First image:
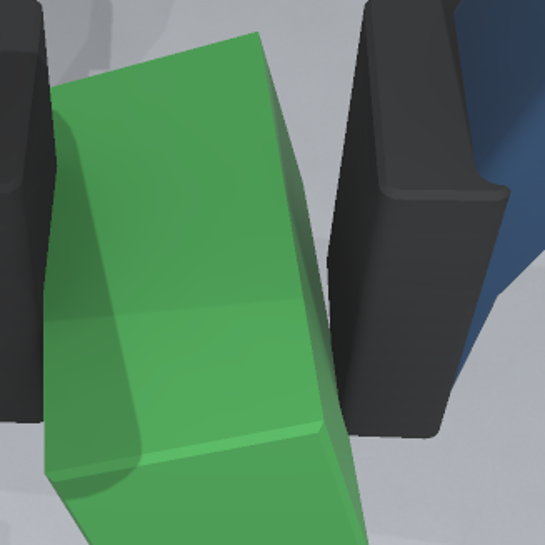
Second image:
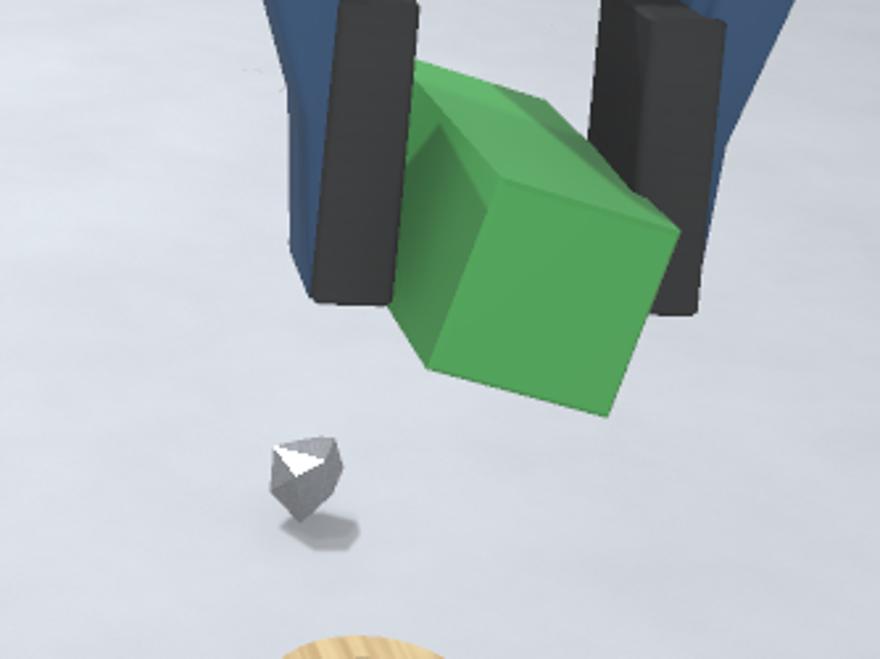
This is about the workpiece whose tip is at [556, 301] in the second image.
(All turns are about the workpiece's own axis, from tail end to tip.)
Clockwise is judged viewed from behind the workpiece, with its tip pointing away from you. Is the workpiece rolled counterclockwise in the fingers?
Yes
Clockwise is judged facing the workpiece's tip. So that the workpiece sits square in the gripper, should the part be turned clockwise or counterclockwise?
Counterclockwise
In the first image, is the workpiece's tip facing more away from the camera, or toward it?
Away
